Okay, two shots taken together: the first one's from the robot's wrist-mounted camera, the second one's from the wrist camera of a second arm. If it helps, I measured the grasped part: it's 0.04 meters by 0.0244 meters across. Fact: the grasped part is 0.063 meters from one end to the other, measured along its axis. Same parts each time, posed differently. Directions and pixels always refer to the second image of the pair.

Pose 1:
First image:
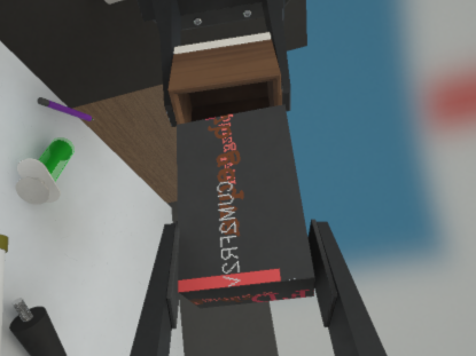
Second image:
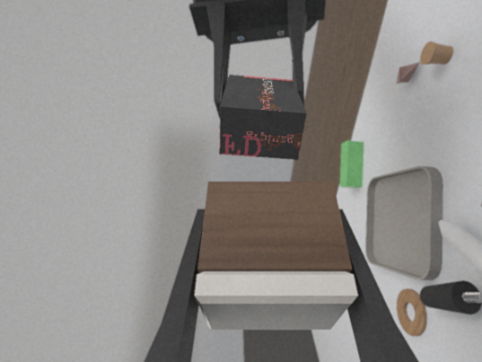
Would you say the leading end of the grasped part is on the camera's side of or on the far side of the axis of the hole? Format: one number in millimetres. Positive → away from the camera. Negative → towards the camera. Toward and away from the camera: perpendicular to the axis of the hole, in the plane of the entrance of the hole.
-13

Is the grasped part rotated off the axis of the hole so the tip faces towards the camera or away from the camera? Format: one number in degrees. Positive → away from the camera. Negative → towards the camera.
-18
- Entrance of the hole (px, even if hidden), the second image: [268, 205]
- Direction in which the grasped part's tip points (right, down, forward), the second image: [0.00, 0.56, -0.83]
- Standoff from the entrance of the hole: 33 mm

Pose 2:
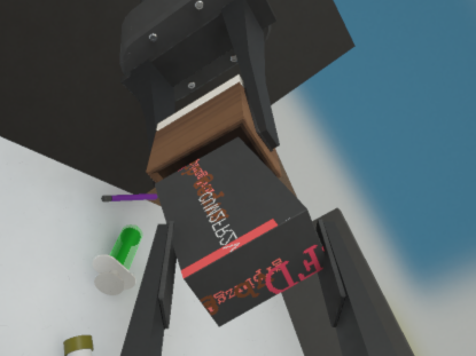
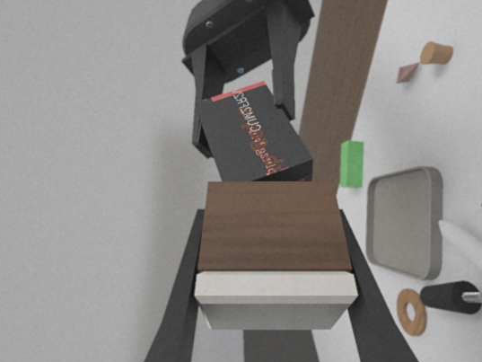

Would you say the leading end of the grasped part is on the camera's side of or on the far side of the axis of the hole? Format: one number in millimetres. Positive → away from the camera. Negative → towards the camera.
-2

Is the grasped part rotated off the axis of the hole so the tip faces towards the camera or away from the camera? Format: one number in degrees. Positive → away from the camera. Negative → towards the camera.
1
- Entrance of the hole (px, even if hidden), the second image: [268, 205]
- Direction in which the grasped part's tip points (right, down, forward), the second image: [0.31, 0.75, -0.58]
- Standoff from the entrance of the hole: 7 mm

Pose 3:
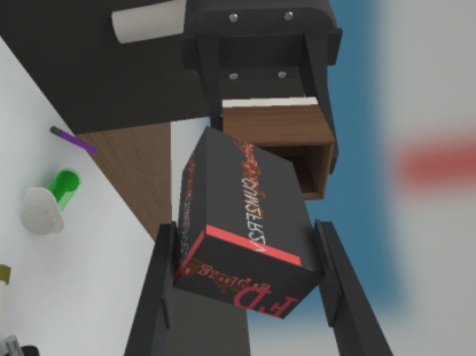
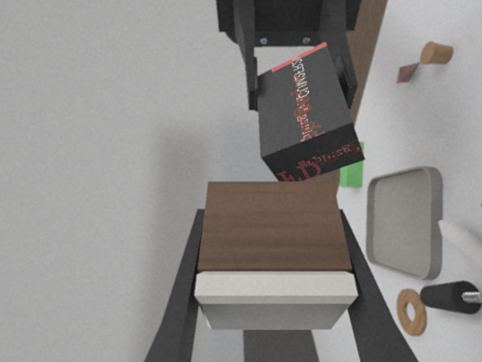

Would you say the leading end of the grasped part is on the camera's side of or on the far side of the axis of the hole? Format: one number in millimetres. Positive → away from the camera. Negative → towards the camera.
-11

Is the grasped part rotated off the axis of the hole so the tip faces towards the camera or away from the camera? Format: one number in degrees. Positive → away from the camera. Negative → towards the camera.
1
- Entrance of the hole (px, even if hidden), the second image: [268, 205]
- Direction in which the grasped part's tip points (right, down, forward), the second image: [0.02, 0.80, -0.60]
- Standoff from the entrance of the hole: 15 mm

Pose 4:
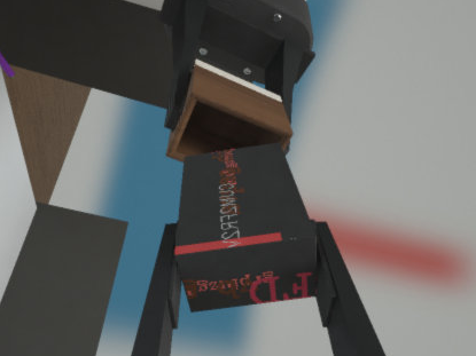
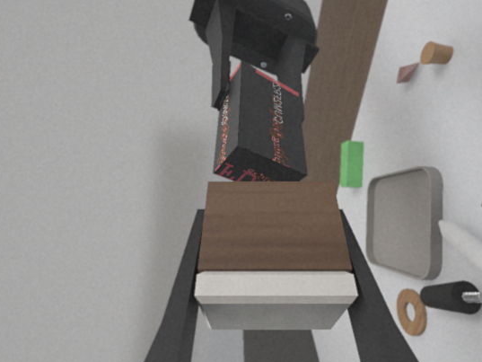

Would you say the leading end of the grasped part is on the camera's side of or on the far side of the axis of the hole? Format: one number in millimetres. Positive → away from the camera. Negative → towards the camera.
2

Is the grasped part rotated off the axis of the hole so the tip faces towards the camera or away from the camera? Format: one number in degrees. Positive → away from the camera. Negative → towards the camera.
4
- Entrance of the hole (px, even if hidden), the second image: [268, 205]
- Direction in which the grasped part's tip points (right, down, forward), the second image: [-0.01, 0.83, -0.55]
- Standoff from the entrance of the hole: 20 mm
